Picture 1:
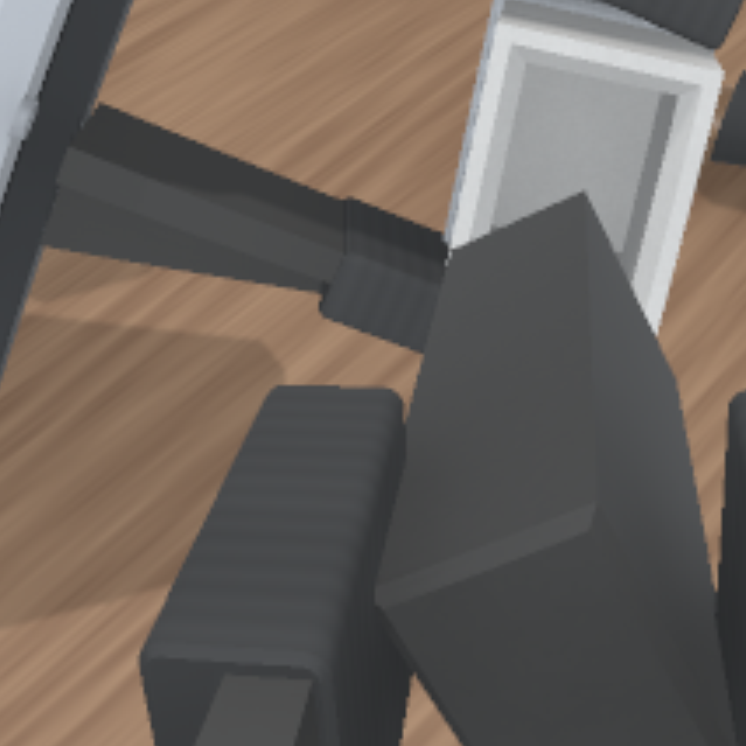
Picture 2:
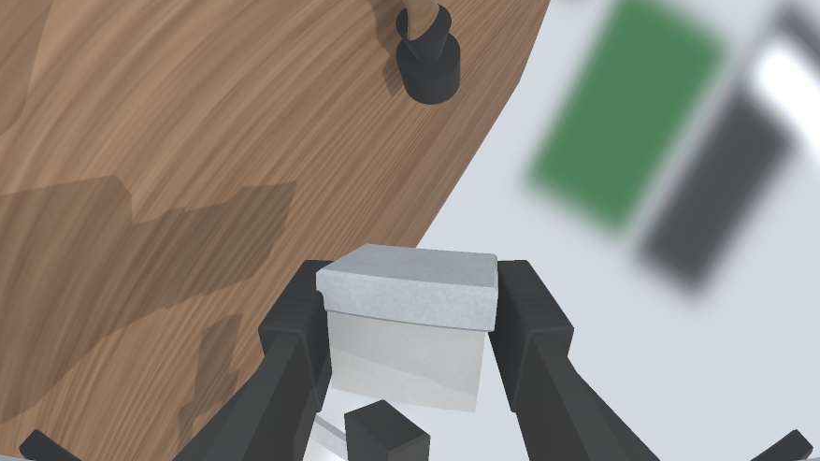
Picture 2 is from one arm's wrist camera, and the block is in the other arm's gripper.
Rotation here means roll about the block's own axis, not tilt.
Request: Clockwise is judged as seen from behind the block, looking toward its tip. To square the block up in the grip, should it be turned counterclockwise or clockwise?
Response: clockwise
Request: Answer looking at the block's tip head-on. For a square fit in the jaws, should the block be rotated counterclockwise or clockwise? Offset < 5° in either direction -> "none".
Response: counterclockwise
